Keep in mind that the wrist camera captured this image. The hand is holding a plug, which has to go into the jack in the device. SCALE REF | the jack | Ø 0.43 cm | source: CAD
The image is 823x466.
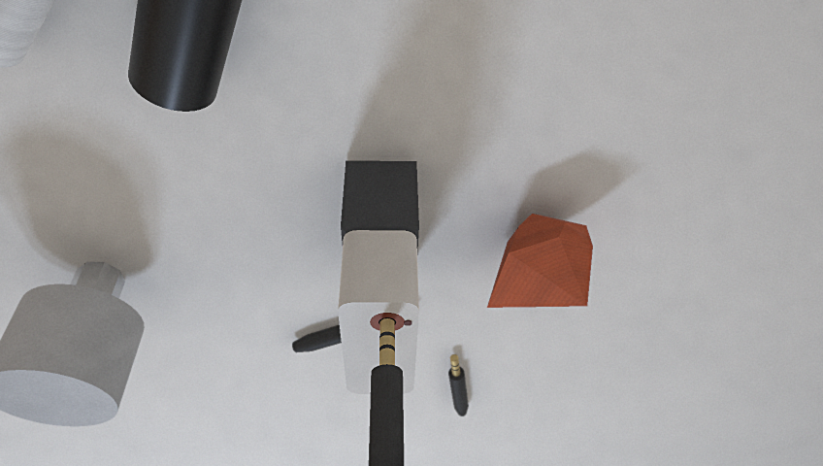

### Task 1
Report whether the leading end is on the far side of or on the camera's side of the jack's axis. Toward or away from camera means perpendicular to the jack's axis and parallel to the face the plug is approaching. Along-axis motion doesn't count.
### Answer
Camera's side

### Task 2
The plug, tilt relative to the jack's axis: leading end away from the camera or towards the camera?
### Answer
Away

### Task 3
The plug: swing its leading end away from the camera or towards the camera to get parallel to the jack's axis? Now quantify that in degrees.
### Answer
Towards, 3.2°

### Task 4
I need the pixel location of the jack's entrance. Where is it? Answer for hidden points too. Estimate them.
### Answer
(387, 322)

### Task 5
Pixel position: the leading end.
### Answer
(387, 321)

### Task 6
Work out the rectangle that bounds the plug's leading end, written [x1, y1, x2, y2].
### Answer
[382, 318, 392, 324]

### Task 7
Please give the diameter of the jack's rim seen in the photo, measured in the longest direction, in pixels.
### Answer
18 px

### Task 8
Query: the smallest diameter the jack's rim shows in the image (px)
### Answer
10 px

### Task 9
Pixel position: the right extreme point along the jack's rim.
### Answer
(396, 322)

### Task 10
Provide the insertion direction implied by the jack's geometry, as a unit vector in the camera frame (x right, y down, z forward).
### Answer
[-0.02, -0.75, 0.66]

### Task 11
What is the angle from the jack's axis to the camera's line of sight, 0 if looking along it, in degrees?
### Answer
57.3°

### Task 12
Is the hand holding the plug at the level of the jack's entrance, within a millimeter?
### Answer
Yes

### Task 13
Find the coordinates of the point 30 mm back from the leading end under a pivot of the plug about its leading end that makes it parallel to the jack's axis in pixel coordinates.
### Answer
(386, 445)

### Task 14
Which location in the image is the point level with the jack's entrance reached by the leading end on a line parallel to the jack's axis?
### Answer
(387, 319)

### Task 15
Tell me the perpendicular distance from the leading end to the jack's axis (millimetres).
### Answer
1.3 mm
